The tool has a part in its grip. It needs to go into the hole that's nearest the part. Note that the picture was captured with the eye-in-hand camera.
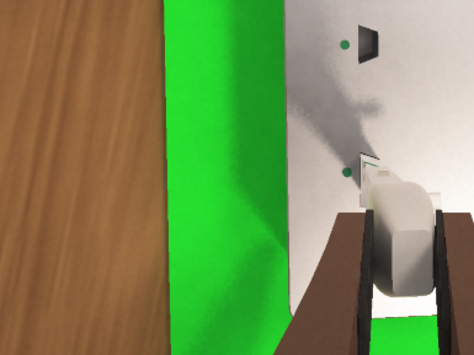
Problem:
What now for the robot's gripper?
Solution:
It's lined up and straight, so slide it straight in.
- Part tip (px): (370, 171)
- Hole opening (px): (370, 171)
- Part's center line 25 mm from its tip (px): (381, 197)
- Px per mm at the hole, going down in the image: 4.7
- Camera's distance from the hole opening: 21.6 cm
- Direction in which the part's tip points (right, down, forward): [-0.12, -0.02, 0.99]
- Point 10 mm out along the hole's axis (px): (374, 180)
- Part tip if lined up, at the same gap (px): (370, 171)
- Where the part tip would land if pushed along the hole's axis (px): (369, 171)
